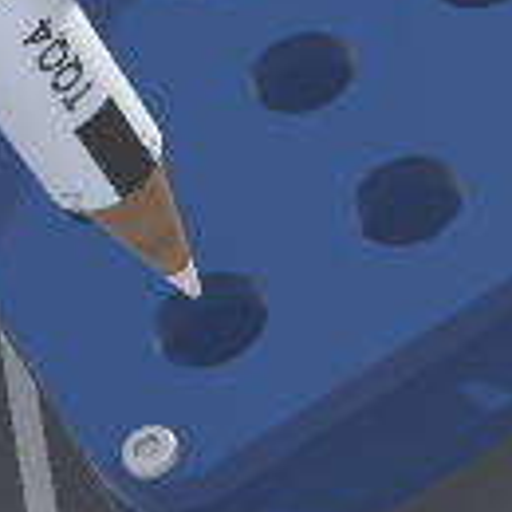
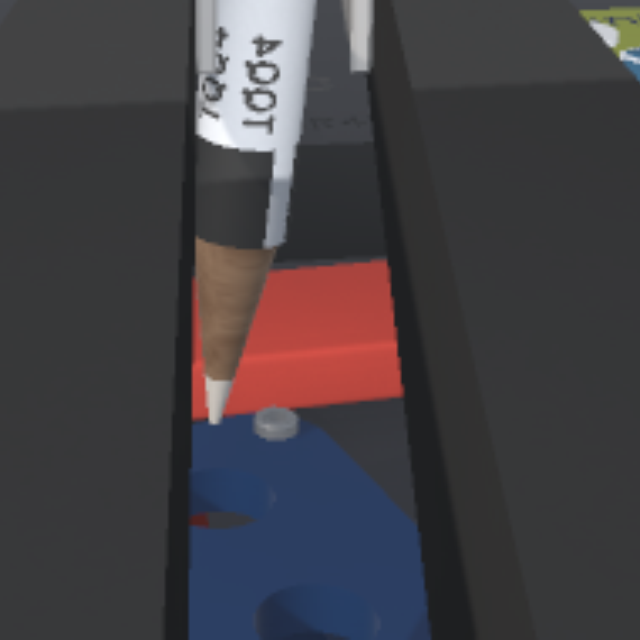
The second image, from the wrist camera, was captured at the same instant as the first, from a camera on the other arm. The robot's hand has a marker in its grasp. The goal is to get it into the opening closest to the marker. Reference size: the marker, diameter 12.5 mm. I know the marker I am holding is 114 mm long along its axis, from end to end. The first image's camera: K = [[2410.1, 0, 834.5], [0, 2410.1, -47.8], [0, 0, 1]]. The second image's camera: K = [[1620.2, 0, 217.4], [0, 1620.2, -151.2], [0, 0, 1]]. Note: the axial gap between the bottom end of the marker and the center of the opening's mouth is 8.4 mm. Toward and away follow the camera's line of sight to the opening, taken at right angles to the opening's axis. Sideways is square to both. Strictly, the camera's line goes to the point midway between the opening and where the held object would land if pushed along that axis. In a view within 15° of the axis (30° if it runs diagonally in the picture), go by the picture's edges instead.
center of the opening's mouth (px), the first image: (209, 319)
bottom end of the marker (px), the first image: (195, 293)
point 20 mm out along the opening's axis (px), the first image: (160, 212)
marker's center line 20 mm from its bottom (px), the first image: (121, 186)
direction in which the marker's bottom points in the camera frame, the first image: [0.19, 0.65, 0.73]
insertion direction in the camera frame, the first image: [0.08, 0.68, 0.73]
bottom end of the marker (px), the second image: (214, 421)
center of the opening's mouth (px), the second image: (219, 497)
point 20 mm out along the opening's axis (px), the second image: (217, 340)
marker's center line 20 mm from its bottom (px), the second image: (232, 264)
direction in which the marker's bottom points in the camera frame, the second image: [-0.10, 0.98, 0.15]
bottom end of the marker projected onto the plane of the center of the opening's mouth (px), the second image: (215, 486)
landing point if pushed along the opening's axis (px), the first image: (215, 336)
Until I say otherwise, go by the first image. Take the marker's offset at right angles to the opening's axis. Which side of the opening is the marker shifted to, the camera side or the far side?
The camera side, 2.6 mm.
